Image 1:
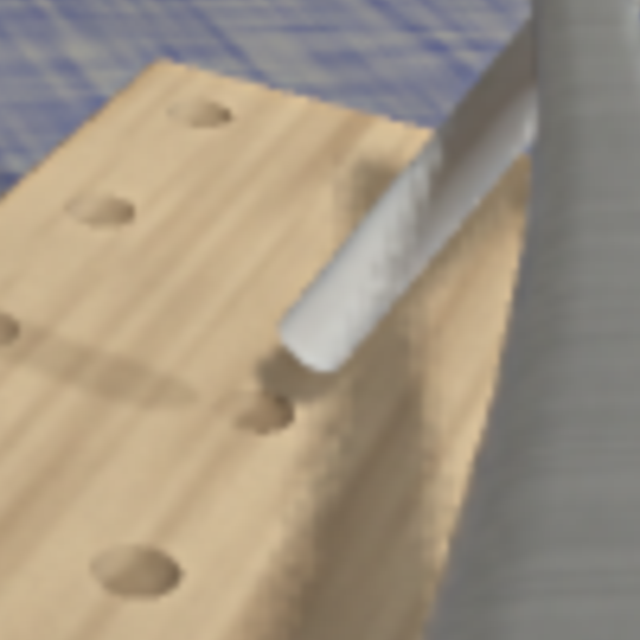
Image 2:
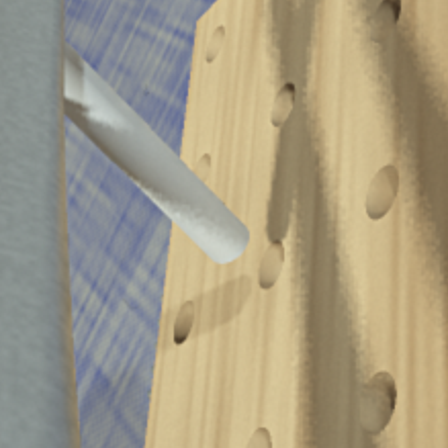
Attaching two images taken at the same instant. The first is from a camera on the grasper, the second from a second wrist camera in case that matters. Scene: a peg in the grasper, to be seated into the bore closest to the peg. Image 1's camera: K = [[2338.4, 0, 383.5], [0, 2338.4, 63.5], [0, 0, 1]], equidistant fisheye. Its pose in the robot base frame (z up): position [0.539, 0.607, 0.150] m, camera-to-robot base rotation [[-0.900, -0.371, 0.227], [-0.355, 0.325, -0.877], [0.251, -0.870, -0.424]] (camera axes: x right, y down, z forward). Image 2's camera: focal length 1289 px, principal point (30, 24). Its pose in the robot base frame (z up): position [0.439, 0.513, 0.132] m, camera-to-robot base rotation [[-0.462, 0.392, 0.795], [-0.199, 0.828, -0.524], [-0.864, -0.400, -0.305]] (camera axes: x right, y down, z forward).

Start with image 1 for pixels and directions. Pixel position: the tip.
(308, 344)
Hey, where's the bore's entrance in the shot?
(255, 411)
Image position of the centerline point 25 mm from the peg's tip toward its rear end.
(480, 138)
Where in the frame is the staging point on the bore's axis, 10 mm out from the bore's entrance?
(267, 316)
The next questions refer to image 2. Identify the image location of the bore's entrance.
(271, 265)
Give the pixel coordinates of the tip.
(229, 243)
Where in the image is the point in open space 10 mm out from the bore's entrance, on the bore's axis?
(210, 243)
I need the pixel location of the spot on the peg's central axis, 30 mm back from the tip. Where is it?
(102, 115)
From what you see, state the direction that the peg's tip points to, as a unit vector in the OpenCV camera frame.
[0.62, 0.63, 0.47]
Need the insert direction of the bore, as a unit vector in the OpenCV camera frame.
[0.92, 0.34, 0.21]
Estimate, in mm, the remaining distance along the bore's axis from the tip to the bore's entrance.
9 mm
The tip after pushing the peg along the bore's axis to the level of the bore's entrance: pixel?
(286, 263)
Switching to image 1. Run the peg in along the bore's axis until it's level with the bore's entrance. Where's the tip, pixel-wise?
(296, 431)
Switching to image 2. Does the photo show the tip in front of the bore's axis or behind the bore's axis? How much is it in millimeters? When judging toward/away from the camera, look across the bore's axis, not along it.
in front, 5 mm
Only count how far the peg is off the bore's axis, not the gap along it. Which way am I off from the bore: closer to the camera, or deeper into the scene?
Closer to the camera.
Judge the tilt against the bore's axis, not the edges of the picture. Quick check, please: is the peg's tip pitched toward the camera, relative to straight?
No
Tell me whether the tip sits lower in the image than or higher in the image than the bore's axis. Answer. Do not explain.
higher
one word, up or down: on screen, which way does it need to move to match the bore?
down
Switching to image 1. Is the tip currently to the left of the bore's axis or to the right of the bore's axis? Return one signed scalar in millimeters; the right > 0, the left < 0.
4
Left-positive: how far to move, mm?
4 mm
